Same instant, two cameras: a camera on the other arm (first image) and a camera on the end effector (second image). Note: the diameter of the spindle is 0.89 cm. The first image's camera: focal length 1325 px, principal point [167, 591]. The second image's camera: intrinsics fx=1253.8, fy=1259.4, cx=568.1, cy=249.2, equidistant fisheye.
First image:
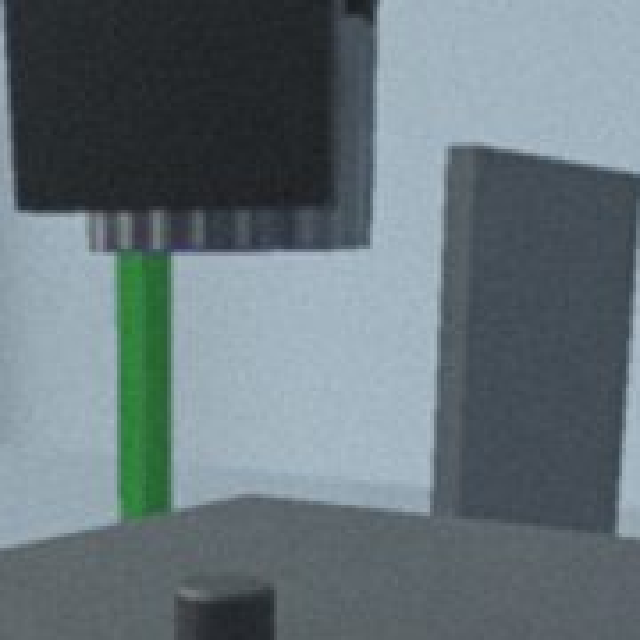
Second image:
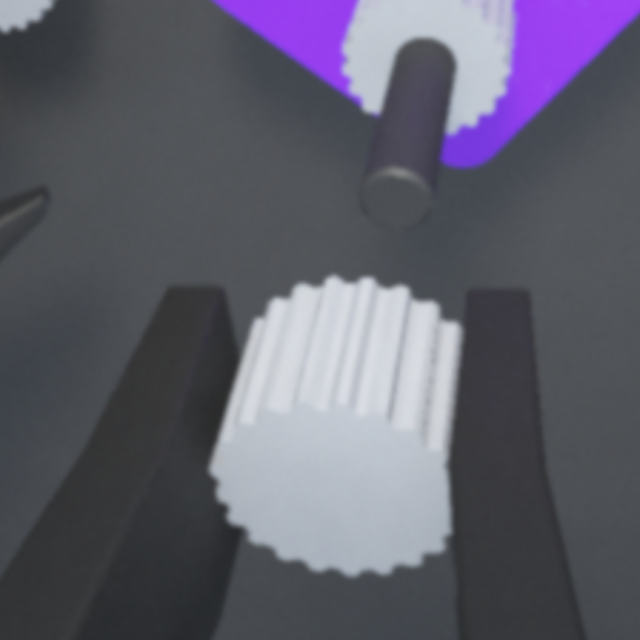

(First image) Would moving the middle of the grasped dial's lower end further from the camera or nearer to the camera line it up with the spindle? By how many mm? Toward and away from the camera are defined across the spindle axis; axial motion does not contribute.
0.0 mm
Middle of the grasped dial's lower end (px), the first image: [228, 250]
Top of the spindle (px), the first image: [225, 583]
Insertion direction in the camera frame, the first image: [0.00, 0.97, 0.23]
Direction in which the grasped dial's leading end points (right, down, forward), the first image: [0.01, 0.97, 0.22]
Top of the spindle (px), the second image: [395, 202]
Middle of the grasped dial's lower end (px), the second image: [361, 369]
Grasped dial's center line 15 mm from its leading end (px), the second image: [339, 481]
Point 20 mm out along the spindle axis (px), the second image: [372, 315]
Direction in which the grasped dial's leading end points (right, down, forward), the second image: [0.01, -0.61, 0.80]
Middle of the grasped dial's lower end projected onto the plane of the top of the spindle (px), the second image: [395, 202]
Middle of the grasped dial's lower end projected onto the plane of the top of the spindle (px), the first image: [225, 583]
